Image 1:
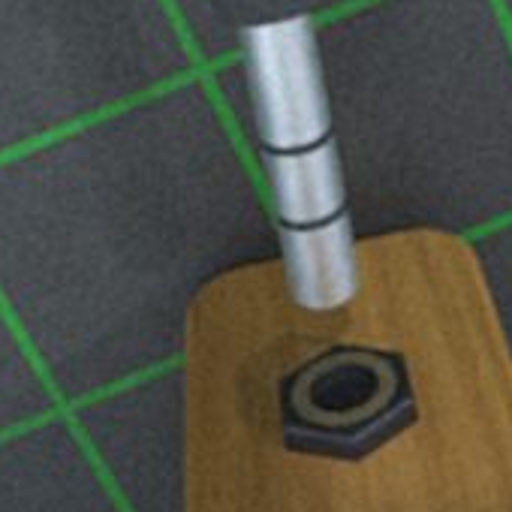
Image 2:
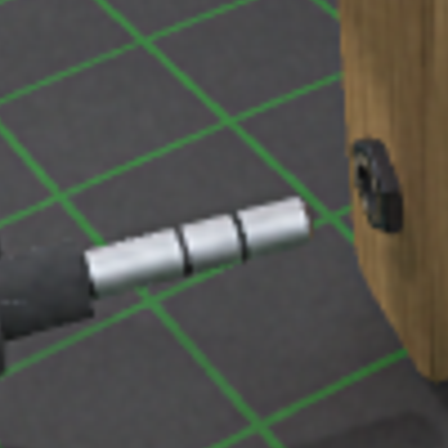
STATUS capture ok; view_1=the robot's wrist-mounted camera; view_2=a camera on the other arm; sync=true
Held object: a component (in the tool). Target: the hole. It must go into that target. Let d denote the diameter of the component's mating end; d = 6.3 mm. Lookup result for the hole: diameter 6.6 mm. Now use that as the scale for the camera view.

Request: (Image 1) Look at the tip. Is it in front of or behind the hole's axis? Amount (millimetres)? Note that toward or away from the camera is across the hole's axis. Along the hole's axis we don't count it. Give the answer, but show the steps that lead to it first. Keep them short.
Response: Image 1: tip at (326, 293), hole at (343, 387)
Image 2: tip at (308, 219), hole at (368, 188)
Let g be the gap along the axis, d the offset away from image 1's camera, and s the offset to the right in image 1
s ≈ 0.4 mm
In image 1 it looks 8.1 mm out along the axis: 0.78 g + 0.62 d = 8.1
In image 2 it looks 1.8 mm across the axis (down is positive): 0.79 d - 0.62 s = 1.8
Solving: g = 8.3 mm, d = 2.6 mm
=> Behind, 2.6 mm
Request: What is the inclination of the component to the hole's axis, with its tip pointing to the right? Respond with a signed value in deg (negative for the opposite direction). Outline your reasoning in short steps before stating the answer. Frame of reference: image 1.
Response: Tip at (326, 293)
20 mm back along its center line: (289, 101)
If it were straight, that would be at (283, 99)
The difference has a component of 5.7 px to the right
At about 11.64 px/mm, that's 5.7 / 11.64 = 0.5 mm
Its back end leans asin(0.5 / 20) = 1° that way, so its tip points to the left
=> -1
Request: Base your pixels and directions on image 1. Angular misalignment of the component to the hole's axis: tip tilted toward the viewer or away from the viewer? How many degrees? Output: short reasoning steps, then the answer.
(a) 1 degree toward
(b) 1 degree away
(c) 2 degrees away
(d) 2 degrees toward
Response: Tip at (326, 293)
20 mm back along its center line: (289, 101)
If it were straight, that would be at (283, 99)
The difference has a component of 3.2 px toward the viewer
At about 5.42 px/mm, that's 3.2 / 5.42 = 0.6 mm
Its back end leans asin(0.6 / 20) = 2° that way, so its tip points away from the viewer
=> c
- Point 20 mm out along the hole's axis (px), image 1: (301, 198)
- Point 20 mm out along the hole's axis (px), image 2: (220, 230)
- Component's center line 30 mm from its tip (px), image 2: (82, 278)
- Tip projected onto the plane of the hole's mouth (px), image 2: (368, 202)
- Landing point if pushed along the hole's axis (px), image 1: (343, 368)
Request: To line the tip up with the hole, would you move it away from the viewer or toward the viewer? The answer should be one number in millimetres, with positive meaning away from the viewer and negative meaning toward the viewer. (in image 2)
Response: -1.9
